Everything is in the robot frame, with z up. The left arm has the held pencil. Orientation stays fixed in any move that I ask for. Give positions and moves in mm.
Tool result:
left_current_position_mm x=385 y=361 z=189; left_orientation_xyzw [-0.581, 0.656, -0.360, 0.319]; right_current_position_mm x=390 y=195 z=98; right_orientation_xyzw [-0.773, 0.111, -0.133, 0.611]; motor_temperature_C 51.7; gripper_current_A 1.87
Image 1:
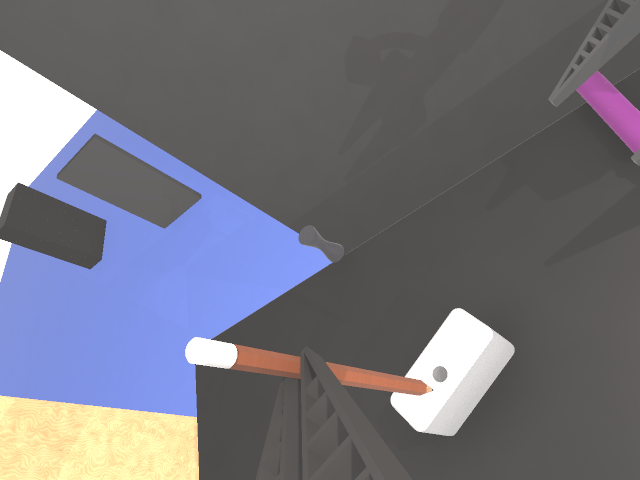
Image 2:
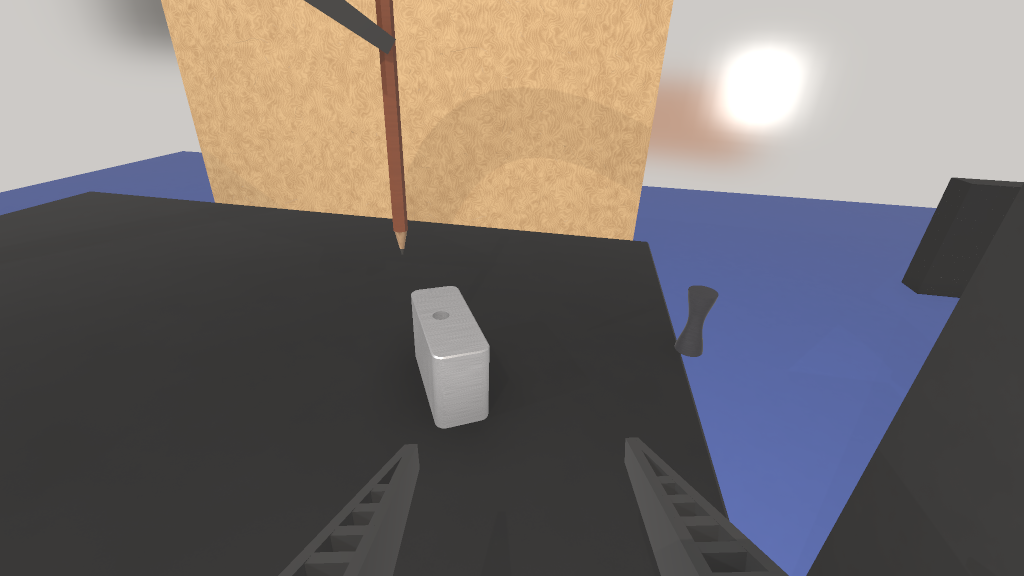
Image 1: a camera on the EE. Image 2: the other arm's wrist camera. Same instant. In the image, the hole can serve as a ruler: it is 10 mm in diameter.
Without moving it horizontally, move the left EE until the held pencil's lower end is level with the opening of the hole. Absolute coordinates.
x=385 y=361 z=149
